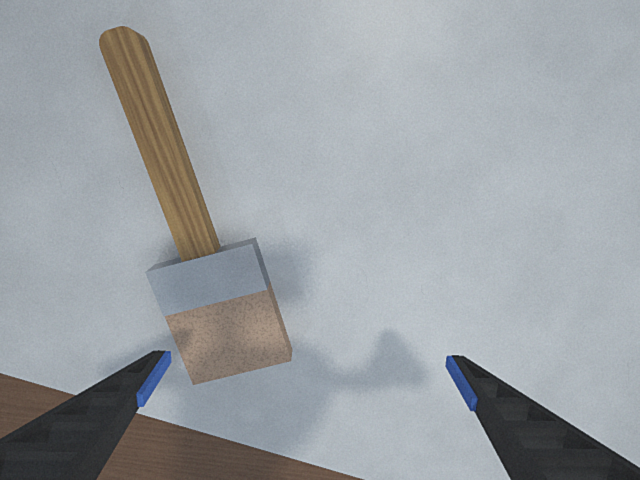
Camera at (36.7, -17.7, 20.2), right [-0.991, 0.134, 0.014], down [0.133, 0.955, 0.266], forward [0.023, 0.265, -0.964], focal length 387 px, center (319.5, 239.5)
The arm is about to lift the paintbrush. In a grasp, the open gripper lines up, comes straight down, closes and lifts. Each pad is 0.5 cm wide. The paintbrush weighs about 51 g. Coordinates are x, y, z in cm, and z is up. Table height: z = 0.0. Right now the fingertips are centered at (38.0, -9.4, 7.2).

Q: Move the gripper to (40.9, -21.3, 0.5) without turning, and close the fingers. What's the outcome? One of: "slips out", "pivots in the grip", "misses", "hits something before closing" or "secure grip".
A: secure grip

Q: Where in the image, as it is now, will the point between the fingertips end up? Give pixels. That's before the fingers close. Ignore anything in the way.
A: (215, 66)

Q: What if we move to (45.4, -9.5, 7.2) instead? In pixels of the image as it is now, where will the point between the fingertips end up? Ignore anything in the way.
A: (119, 380)

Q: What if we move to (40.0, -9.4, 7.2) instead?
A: (258, 364)

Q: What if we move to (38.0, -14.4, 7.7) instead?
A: (288, 239)

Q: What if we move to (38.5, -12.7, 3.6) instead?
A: (288, 251)

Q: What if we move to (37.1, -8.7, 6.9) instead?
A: (335, 367)

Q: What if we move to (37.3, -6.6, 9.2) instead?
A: (340, 460)

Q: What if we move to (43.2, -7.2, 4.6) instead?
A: (206, 384)

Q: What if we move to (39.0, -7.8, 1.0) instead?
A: (296, 324)
